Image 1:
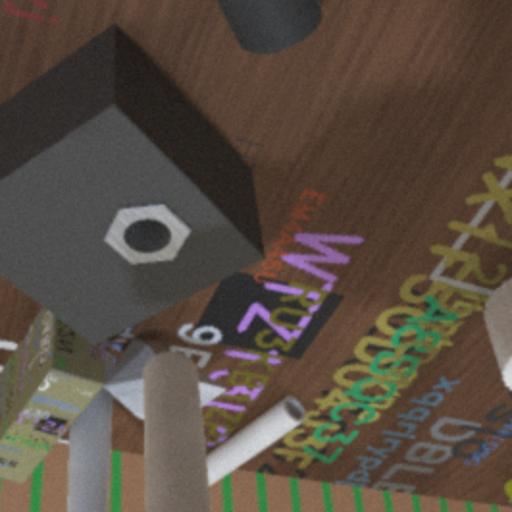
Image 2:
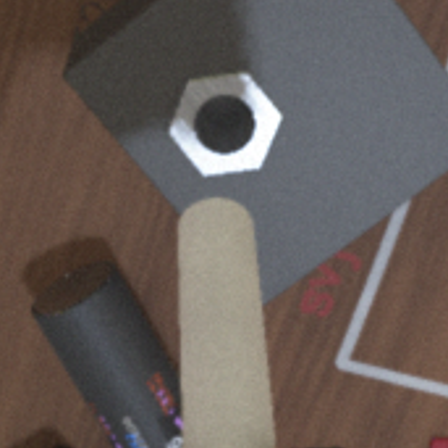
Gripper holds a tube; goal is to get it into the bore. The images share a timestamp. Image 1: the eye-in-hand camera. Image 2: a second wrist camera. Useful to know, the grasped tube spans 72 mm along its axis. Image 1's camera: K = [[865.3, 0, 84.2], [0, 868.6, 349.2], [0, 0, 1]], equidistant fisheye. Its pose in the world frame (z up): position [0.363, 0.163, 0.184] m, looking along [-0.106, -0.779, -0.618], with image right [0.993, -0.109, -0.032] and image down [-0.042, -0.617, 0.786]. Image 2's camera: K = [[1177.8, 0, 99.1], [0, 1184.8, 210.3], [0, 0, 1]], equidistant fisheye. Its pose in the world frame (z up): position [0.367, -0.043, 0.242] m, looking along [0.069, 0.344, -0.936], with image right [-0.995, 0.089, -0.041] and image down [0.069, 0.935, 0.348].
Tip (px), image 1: [170, 373]
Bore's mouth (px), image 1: [147, 236]
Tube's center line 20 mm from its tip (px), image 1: [174, 439]
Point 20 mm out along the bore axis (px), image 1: [148, 299]
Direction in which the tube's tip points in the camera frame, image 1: [0.04, -0.59, 0.81]
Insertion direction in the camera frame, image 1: [0.03, -0.79, 0.62]
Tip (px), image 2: [215, 228]
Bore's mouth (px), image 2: [225, 125]
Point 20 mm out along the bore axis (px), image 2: [232, 159]
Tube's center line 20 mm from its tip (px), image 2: [221, 318]
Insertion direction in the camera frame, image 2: [0.04, -0.35, 0.94]
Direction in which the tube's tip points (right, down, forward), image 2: [0.04, -0.59, 0.81]
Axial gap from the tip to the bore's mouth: 43 mm
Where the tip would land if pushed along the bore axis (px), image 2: [203, 142]
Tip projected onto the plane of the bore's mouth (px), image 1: [164, 226]

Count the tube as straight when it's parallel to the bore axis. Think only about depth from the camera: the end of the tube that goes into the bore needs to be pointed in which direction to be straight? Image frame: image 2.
Away from the camera

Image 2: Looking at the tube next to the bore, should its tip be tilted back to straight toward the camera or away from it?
Its tip should be tilted back away from the camera.

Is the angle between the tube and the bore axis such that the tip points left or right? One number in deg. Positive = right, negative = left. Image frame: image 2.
3

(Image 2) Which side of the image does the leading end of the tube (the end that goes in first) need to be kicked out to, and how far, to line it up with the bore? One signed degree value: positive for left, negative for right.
3°

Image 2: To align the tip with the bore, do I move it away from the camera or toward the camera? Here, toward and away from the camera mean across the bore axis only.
Toward

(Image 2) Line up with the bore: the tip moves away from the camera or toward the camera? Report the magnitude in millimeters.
Toward, 3 mm

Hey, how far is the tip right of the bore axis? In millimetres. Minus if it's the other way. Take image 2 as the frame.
-4

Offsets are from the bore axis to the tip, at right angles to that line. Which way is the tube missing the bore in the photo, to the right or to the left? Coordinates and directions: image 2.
It's missing it to the left.

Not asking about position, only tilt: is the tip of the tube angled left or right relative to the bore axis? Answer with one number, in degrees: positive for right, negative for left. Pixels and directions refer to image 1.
-1

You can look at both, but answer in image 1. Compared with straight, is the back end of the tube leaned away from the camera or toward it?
Toward the camera

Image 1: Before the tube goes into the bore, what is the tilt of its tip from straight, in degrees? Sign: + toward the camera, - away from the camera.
-16°
